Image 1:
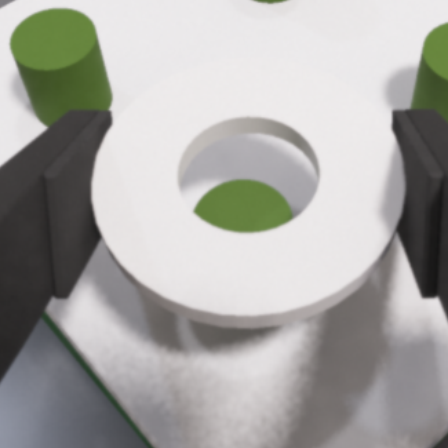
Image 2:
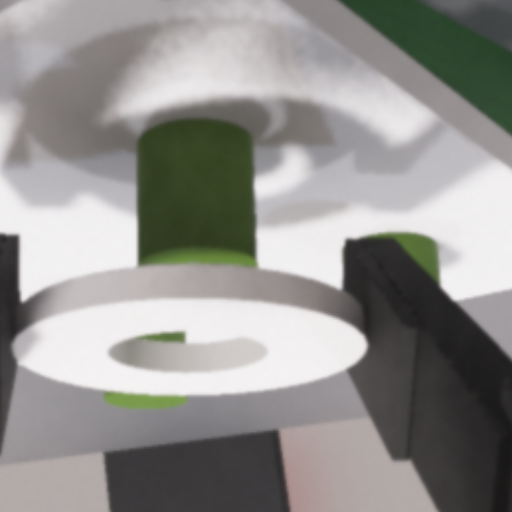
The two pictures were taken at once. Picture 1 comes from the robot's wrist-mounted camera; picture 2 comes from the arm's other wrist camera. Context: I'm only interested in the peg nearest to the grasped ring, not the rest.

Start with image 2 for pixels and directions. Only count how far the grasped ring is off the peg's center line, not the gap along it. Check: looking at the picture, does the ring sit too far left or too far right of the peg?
Too far left
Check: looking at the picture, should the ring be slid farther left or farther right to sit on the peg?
Farther right
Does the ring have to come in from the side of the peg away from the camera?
Yes
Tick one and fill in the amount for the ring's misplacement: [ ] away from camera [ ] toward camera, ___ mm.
Away from camera, 1.5 mm
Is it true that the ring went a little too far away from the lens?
Yes
